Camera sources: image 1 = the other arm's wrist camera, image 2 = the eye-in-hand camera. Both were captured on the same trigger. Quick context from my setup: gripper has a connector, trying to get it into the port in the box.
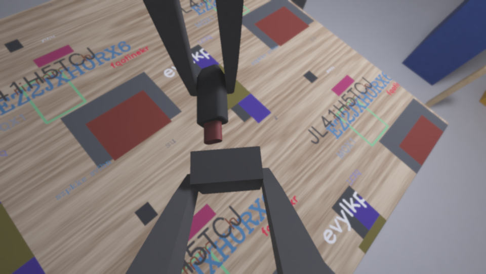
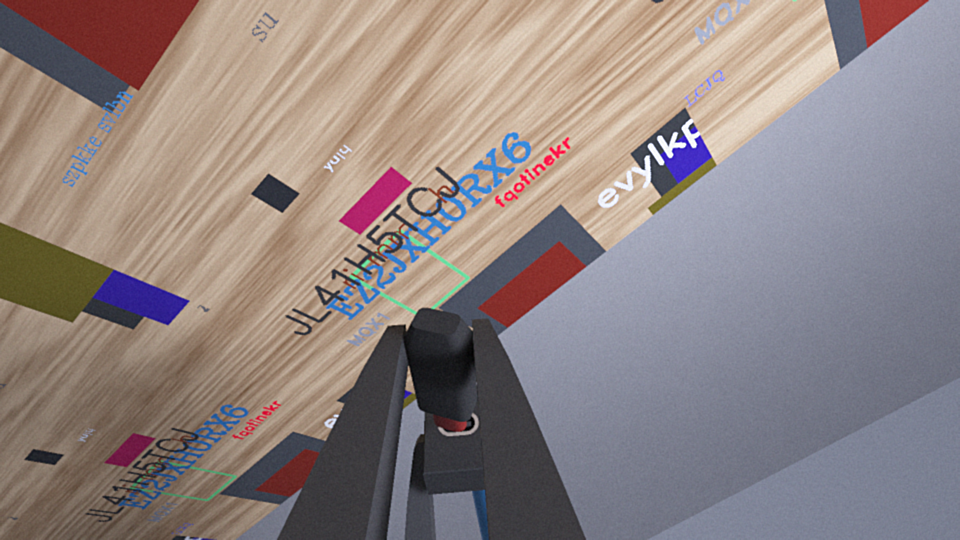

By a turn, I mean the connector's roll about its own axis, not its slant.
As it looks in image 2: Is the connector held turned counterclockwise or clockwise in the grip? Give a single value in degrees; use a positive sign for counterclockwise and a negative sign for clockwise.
-22

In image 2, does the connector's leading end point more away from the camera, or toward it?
Away

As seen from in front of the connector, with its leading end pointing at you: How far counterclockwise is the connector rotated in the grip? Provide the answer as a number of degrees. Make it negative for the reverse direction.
22

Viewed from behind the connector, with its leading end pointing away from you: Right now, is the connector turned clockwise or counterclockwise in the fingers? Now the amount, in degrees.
Clockwise, 22°
